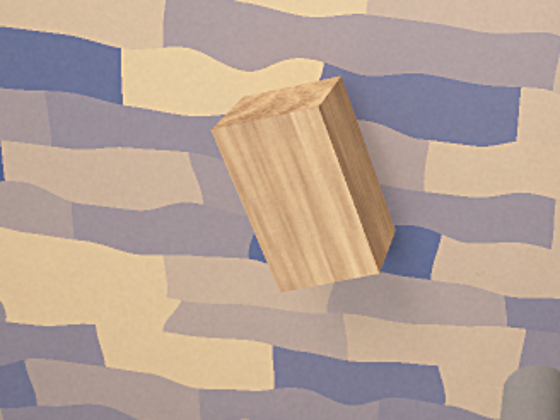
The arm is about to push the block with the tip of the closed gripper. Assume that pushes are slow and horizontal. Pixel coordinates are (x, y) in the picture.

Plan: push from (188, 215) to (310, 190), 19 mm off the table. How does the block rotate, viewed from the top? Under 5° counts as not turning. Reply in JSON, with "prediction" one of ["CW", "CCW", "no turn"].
{"prediction": "no turn"}
